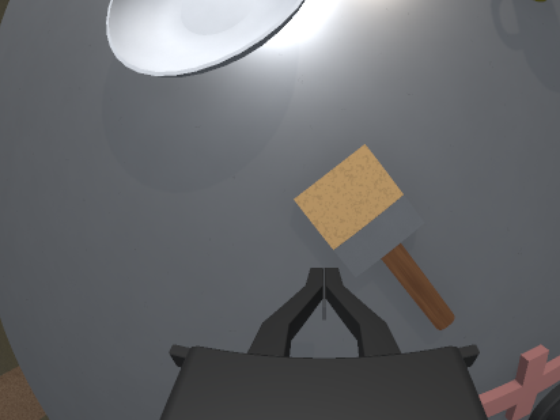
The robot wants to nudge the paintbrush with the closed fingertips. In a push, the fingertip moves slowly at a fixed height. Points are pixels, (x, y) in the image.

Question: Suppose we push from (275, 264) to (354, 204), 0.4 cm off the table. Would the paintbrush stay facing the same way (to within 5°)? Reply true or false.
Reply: false

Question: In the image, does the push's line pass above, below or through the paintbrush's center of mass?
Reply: Above it

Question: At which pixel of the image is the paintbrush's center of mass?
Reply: (380, 238)

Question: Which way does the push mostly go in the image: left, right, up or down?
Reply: right
